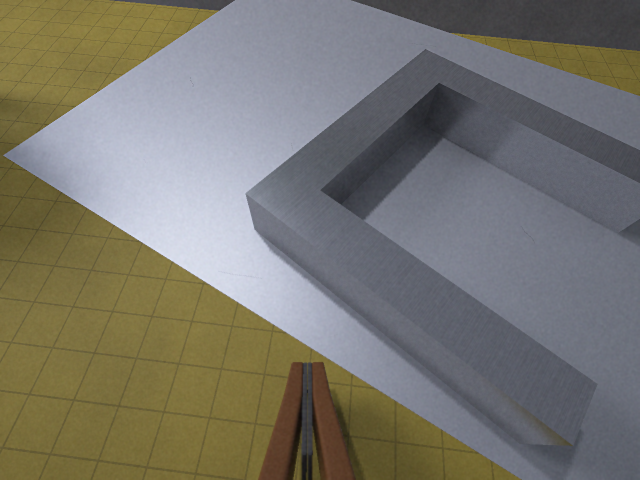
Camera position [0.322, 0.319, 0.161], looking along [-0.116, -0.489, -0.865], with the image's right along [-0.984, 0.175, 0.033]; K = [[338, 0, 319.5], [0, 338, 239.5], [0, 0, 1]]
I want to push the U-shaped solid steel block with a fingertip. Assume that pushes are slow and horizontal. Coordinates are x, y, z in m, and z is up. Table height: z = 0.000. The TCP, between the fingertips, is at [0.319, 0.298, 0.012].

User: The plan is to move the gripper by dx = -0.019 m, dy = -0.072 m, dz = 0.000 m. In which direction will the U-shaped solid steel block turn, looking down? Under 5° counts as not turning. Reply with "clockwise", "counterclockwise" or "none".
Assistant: clockwise

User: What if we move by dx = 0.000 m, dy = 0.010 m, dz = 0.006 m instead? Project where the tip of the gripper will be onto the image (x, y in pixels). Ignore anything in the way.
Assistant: [311, 401]

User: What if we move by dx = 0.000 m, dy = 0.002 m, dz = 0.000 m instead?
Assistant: [308, 382]

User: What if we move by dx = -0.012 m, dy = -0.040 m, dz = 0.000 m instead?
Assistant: [319, 283]
